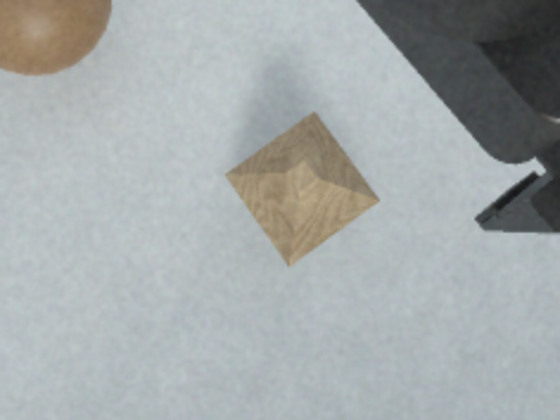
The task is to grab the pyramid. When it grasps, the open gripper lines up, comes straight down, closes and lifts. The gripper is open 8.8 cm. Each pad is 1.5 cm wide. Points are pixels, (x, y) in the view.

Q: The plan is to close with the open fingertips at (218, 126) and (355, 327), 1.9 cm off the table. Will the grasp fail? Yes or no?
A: No
